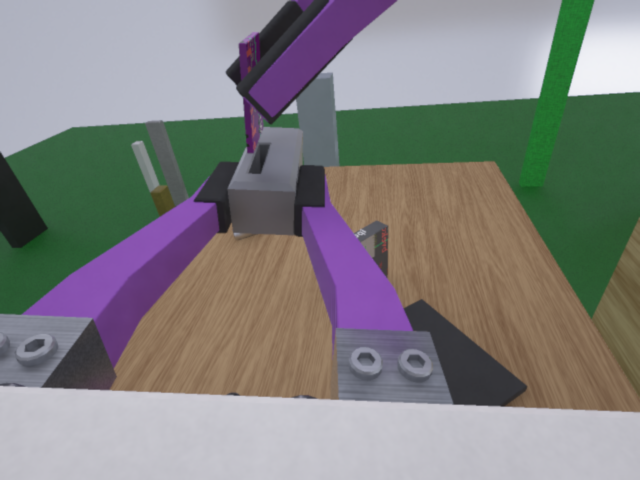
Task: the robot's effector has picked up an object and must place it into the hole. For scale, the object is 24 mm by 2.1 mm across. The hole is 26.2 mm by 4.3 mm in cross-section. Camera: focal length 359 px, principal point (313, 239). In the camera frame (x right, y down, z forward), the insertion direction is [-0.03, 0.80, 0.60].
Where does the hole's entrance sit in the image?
(259, 156)
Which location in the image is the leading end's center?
(255, 140)
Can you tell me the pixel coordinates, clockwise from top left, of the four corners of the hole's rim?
(259, 142), (270, 143), (260, 173), (247, 172)
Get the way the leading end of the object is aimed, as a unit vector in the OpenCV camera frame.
[-0.03, 0.80, 0.60]
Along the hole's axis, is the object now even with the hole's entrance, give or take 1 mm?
no
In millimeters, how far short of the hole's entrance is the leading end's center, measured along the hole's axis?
6.3 mm
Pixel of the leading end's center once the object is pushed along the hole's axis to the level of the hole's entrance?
(257, 156)
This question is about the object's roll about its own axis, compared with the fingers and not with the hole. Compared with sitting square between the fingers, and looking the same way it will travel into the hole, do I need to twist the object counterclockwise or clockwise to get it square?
counterclockwise
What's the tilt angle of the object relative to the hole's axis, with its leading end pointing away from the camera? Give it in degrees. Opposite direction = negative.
0
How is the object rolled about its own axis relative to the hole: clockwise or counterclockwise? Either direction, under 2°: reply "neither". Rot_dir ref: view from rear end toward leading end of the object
neither
